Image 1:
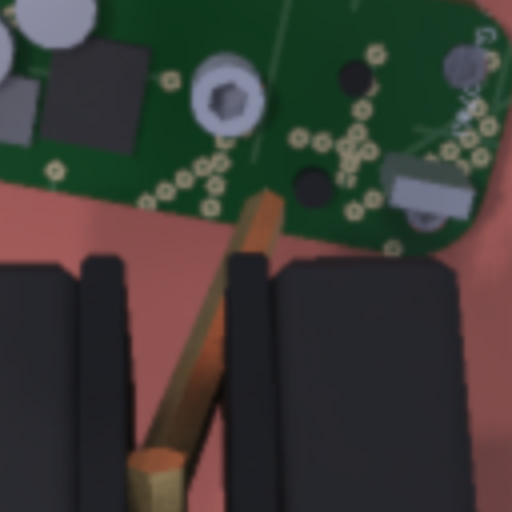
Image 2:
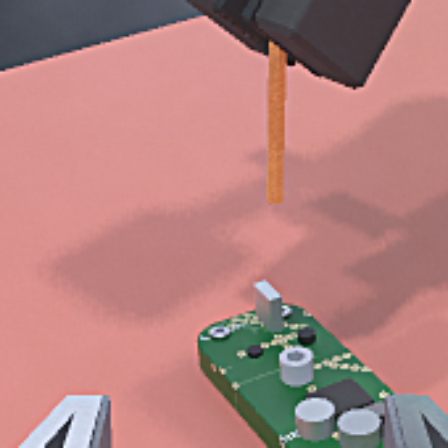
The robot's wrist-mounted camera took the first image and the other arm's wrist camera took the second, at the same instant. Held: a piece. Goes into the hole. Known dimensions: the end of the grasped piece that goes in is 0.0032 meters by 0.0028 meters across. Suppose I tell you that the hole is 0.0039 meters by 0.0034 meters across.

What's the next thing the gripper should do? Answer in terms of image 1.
Tilt the piece's tail end 10 deg right, pivoting on its tip. Turn it 12 deg clockwise, as seen from its tail end. Shift the piece 2 mm left and 1 mm down in the image. Then slide it straight in.
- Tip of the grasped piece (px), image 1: (266, 209)
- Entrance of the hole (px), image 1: (227, 101)
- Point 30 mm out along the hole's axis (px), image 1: (240, 203)
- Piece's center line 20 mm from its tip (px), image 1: (230, 300)
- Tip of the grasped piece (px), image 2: (274, 200)
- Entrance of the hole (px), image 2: (295, 356)
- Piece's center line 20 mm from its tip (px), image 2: (276, 106)
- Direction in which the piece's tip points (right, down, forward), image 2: [0.00, 0.74, 0.67]
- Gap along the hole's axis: 34 mm
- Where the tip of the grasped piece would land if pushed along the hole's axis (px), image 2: (286, 354)
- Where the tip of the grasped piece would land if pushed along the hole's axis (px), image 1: (247, 92)
